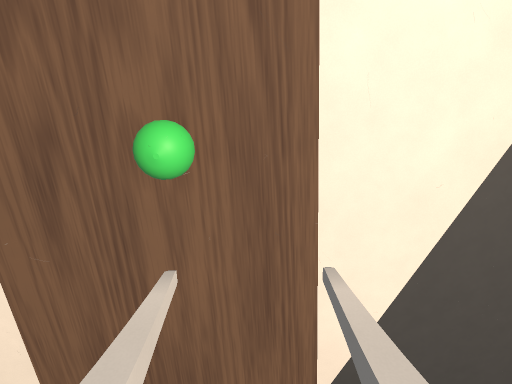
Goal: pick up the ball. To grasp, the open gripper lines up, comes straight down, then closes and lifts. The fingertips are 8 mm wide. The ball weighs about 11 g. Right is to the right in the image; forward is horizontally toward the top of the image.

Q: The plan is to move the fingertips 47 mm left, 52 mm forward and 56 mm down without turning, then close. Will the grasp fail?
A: No

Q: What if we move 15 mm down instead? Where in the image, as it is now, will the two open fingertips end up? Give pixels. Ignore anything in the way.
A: [183, 259] and [315, 256]

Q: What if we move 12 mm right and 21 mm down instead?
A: [207, 253] and [335, 251]

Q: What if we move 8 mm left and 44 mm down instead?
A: [179, 235] and [292, 232]

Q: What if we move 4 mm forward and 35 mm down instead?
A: [189, 234] and [308, 232]
